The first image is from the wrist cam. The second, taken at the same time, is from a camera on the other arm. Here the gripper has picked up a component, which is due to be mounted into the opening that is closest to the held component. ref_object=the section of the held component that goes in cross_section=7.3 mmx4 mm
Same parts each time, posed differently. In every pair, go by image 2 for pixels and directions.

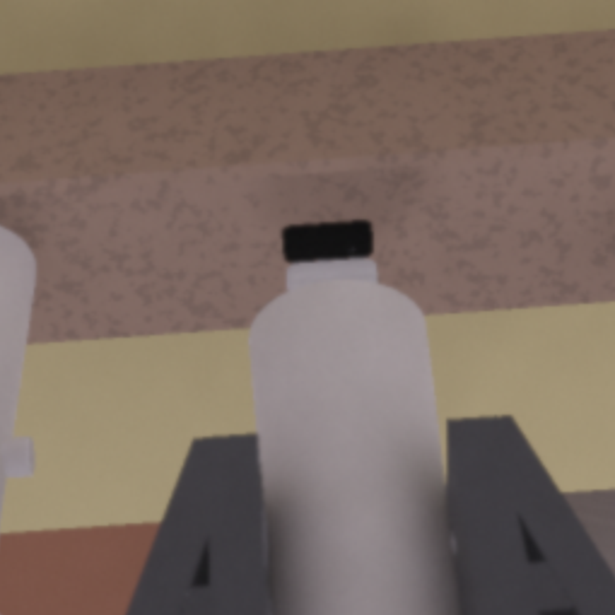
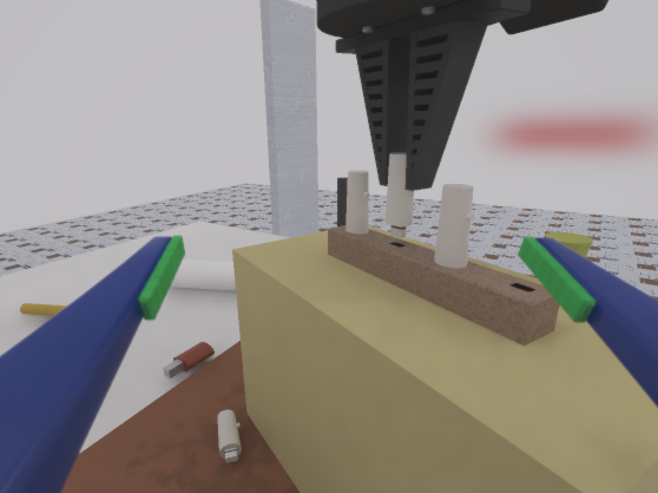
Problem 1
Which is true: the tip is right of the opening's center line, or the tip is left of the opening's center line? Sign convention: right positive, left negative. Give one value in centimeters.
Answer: 0.0

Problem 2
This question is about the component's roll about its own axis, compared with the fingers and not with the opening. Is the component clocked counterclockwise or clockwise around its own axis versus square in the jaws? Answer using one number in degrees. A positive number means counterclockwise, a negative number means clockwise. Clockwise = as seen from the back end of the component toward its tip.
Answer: 0

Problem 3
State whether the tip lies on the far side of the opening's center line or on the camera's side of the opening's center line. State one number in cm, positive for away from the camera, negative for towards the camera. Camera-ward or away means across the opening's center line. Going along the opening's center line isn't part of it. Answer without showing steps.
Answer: 0.0

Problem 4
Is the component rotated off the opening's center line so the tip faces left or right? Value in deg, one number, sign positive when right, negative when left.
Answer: 0

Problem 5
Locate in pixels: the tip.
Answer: [397, 235]

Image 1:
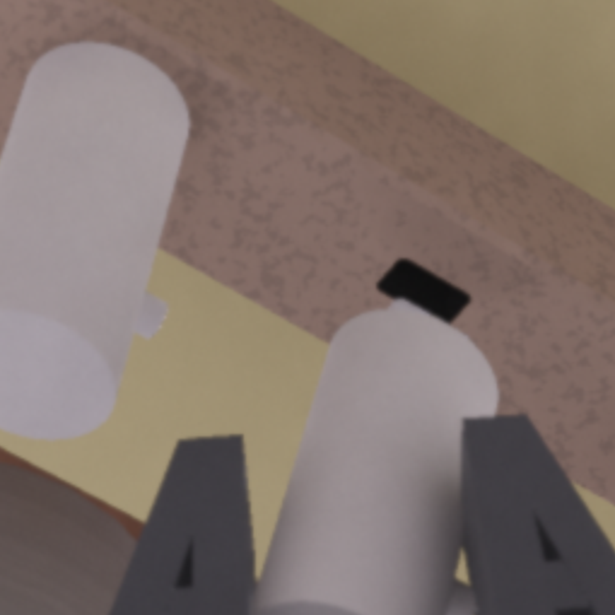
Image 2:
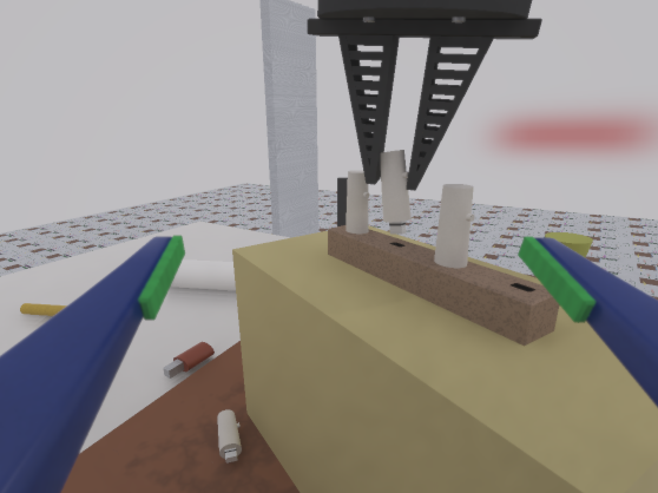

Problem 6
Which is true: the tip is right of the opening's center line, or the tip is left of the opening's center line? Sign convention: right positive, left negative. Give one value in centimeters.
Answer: 0.0

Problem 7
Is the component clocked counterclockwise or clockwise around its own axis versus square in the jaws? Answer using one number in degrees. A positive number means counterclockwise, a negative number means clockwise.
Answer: -30

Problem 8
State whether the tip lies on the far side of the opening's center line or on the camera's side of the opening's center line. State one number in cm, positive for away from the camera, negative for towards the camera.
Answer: 0.0

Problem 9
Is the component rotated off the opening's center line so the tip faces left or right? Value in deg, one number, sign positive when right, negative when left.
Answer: 7

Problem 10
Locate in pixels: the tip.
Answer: [398, 233]

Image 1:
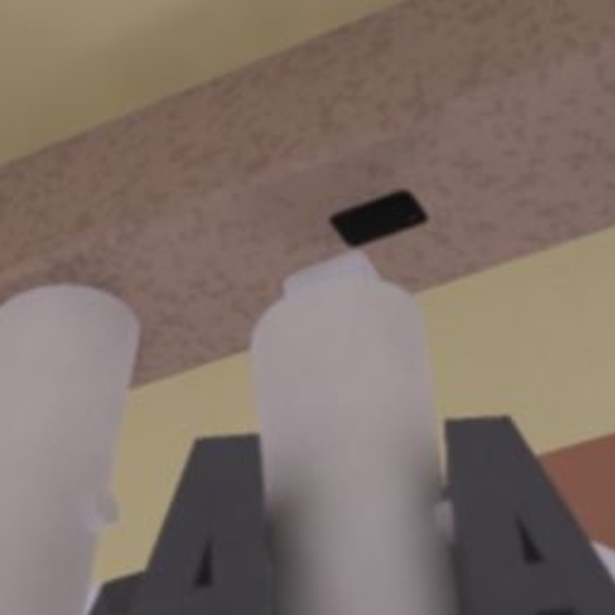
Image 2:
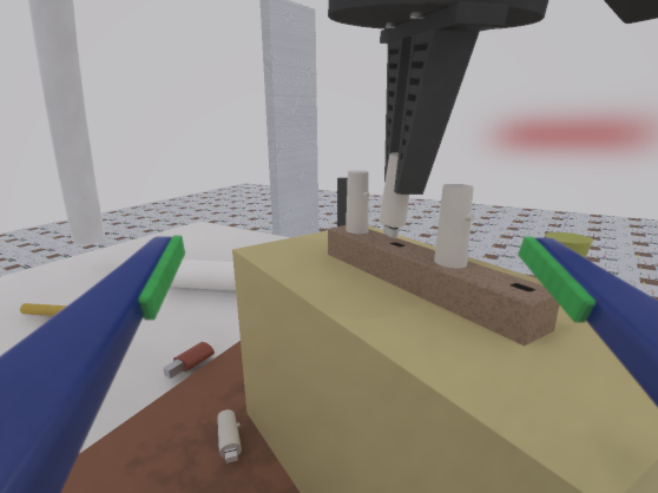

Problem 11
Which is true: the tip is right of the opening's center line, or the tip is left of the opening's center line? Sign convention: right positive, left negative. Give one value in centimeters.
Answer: -0.4

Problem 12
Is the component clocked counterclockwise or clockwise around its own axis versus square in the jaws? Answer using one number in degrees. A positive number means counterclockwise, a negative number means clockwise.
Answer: 23

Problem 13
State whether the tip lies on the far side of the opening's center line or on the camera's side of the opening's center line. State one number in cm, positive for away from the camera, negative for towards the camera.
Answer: 0.3

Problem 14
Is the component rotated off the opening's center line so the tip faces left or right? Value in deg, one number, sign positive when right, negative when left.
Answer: -5

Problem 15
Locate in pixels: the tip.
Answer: [390, 234]
